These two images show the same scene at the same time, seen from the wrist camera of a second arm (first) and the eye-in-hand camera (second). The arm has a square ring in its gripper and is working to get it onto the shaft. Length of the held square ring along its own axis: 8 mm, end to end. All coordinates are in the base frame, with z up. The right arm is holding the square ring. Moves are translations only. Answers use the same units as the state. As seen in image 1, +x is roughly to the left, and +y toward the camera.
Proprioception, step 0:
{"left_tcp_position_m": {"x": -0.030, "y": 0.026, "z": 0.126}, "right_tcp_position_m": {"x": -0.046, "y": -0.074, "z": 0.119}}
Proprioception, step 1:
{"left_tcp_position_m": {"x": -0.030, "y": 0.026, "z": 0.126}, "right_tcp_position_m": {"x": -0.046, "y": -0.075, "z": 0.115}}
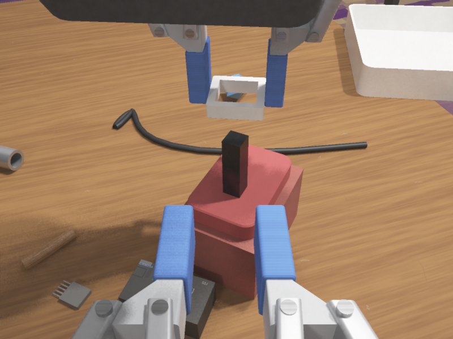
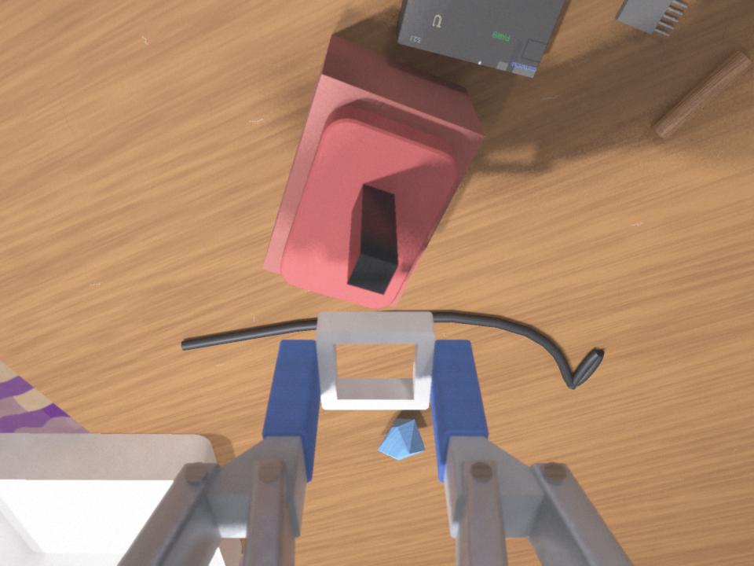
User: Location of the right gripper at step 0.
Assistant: {"x": -0.046, "y": -0.074, "z": 0.119}

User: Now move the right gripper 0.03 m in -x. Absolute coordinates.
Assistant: {"x": -0.076, "y": -0.075, "z": 0.115}
